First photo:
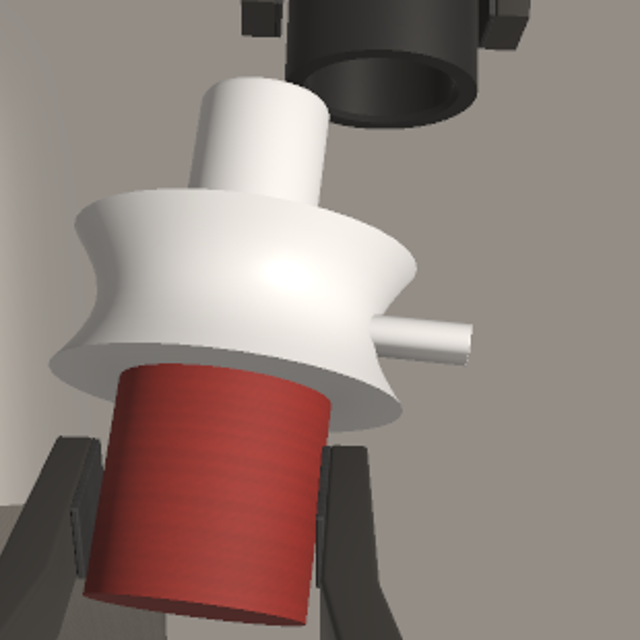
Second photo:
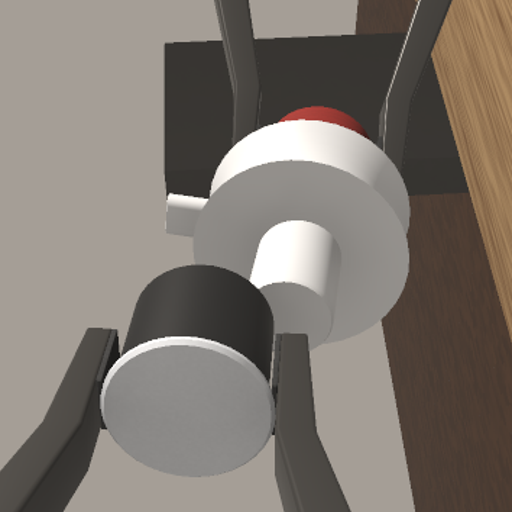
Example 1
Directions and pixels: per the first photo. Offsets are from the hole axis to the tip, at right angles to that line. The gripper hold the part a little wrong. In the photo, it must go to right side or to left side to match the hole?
Right side
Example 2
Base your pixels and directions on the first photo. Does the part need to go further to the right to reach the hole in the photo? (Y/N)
Y
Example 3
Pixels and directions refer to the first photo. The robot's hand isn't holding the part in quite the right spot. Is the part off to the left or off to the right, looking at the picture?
It's off to the left.
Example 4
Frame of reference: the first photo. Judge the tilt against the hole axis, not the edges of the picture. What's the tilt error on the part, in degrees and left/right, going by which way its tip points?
4.6° right
